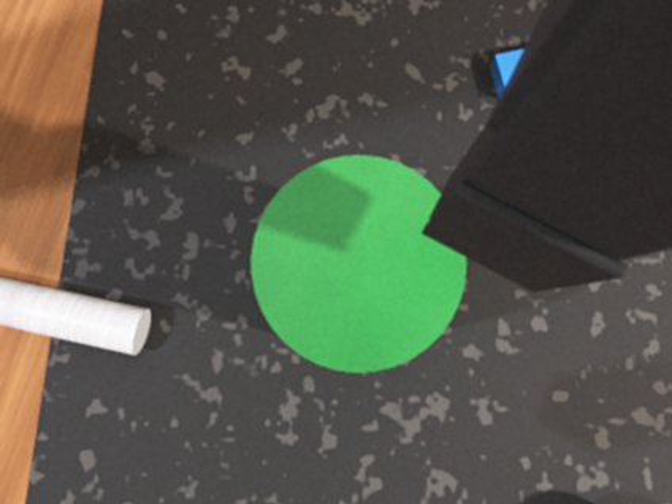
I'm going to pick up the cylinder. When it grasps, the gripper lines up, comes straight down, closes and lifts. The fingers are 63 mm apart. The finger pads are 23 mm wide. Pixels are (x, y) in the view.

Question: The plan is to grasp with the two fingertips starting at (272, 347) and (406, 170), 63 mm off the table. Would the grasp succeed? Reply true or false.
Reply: true
